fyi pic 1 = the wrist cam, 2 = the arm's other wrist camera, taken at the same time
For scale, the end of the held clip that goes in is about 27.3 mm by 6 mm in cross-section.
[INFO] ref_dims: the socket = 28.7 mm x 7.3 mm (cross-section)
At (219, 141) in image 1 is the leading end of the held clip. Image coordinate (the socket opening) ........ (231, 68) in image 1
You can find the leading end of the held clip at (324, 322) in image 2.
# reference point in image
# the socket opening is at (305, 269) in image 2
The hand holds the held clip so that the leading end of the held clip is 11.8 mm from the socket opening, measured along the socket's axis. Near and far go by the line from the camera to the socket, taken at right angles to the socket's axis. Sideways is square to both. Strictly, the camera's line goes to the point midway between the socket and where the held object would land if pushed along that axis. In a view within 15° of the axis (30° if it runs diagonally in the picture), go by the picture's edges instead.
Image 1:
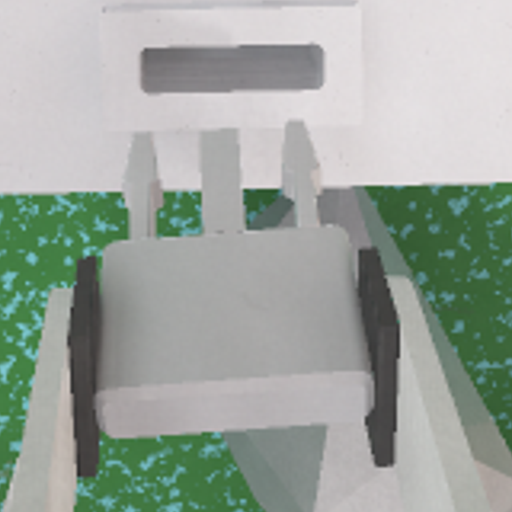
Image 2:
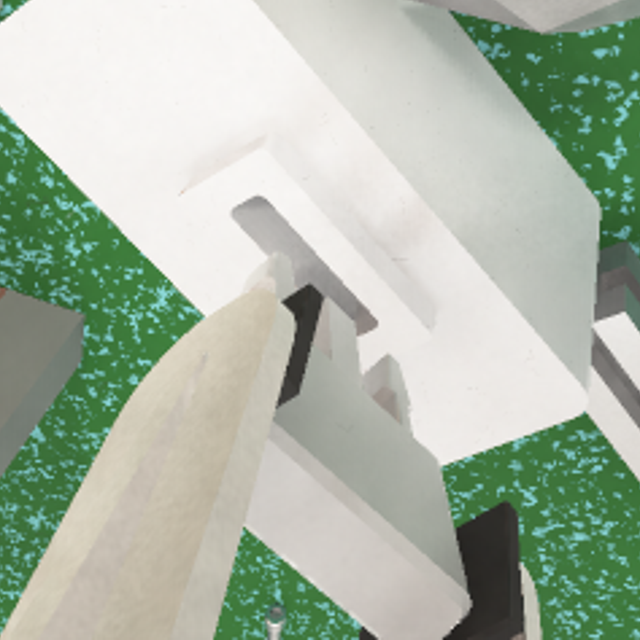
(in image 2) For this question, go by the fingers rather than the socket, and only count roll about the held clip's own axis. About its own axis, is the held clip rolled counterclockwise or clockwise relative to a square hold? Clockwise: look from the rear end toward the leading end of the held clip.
Counterclockwise
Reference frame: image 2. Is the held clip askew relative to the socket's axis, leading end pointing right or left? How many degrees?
Left, 12°
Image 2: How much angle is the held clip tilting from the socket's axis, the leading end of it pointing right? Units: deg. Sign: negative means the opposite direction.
-12
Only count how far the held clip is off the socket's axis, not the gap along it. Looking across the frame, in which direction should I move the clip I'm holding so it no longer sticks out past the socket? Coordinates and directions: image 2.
To the left.
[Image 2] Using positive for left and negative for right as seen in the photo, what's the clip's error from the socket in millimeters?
-6 mm
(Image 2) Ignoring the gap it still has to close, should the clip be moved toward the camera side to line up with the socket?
No
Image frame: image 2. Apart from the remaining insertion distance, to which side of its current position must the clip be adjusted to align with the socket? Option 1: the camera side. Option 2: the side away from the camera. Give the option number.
2
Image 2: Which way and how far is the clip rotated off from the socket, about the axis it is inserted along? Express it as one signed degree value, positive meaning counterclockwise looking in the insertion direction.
+4°
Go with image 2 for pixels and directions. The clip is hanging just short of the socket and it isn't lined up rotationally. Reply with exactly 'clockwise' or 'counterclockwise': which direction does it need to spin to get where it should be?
clockwise
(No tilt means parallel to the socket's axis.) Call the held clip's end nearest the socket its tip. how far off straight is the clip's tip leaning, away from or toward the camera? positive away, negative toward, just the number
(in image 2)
+23°
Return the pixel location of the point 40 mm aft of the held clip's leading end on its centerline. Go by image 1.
(234, 405)
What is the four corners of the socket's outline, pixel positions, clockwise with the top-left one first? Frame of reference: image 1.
(138, 47), (324, 43), (324, 89), (139, 94)
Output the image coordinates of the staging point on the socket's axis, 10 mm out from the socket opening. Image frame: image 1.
(233, 88)
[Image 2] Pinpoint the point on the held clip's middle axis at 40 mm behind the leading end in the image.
(337, 544)
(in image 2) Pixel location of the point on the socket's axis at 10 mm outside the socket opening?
(281, 319)
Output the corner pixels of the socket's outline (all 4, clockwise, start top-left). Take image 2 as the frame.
(225, 211), (260, 192), (382, 325), (347, 341)
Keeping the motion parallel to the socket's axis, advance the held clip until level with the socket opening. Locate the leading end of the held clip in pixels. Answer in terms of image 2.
(349, 262)
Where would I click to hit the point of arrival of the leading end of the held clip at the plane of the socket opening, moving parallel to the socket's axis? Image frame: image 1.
(218, 114)
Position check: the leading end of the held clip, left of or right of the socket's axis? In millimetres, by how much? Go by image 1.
Left, 3 mm
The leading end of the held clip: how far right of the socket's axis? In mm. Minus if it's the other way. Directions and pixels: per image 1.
-3
